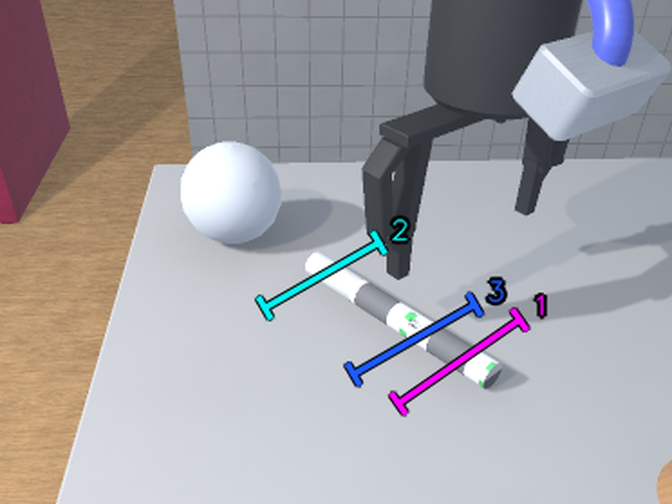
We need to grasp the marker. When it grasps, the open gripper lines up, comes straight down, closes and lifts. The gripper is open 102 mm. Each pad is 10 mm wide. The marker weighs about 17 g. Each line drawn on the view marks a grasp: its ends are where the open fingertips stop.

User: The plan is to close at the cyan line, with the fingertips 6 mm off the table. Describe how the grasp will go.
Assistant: It's held firmly, and lifts cleanly.
